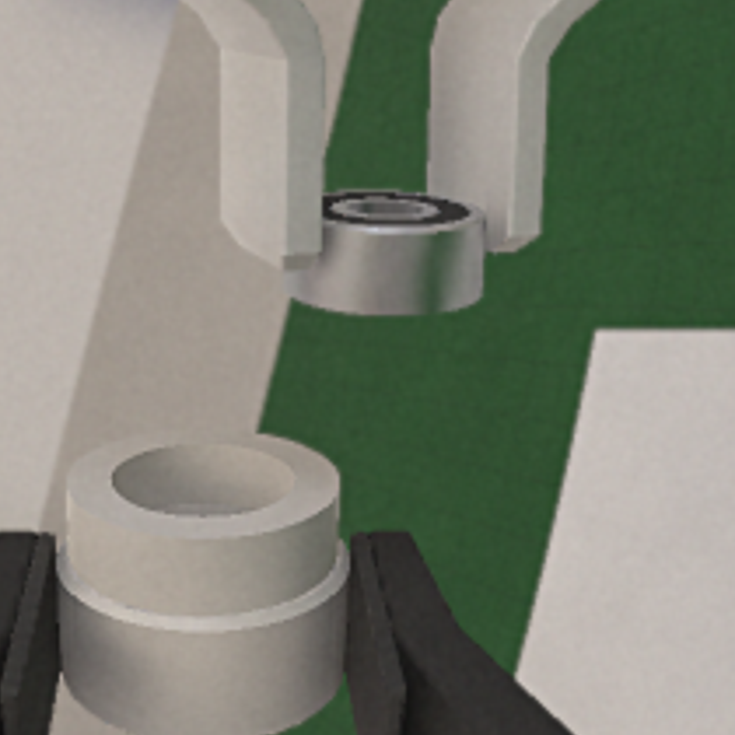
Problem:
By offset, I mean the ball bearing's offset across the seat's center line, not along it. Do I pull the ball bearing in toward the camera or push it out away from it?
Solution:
Push it out away from the camera, 8.1 mm.
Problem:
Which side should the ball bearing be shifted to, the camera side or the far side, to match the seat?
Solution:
The far side, 8.1 mm.
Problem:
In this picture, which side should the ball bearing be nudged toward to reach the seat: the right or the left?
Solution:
It should be nudged toward the left.
